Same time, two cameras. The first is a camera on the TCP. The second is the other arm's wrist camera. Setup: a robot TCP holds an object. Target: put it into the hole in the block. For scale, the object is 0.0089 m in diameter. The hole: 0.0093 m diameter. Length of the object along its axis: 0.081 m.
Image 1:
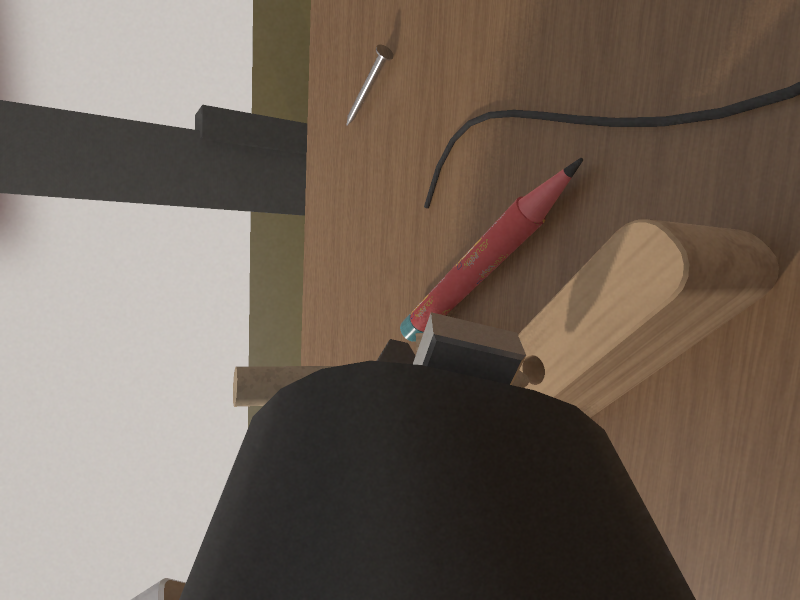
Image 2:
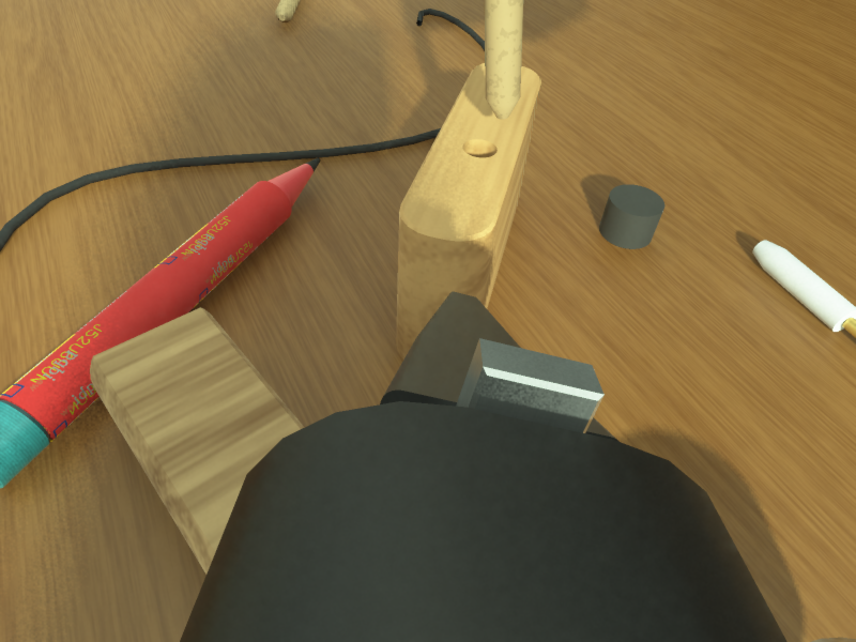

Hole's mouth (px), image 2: [480, 148]
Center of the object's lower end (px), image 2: [502, 116]
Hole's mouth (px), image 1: [533, 369]
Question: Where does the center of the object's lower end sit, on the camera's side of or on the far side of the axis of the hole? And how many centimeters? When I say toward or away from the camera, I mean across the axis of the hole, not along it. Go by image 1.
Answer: Camera's side, 0.4 cm
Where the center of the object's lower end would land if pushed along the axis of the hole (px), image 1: [545, 377]
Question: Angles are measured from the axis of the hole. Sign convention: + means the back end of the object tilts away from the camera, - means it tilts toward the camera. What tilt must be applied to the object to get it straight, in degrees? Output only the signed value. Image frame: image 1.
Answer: -5
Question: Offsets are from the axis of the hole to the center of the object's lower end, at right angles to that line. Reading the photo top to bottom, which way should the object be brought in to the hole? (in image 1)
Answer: Toward the top
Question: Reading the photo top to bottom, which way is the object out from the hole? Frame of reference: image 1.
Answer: Toward the bottom
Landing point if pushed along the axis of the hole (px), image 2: [497, 146]
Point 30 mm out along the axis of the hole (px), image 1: [457, 380]
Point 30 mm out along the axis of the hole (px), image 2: [495, 32]
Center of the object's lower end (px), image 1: [525, 380]
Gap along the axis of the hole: 0.9 cm
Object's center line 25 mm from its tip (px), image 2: [503, 14]
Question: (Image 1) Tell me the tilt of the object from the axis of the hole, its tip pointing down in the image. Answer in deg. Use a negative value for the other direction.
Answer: 6
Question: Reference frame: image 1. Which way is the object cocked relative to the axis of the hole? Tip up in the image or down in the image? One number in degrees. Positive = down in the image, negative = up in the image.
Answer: 6
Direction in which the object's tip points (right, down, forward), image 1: [0.91, 0.06, 0.42]
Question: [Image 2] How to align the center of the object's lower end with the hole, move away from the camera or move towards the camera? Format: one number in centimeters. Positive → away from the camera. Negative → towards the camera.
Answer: -0.2
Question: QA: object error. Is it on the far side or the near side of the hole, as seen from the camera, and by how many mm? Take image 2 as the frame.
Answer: Far side, 2 mm
